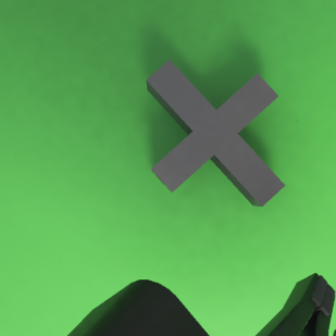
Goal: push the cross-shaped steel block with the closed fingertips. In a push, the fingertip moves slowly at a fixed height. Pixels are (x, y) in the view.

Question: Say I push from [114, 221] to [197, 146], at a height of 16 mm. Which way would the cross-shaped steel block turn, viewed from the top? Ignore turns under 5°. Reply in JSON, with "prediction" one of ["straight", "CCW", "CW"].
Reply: {"prediction": "straight"}
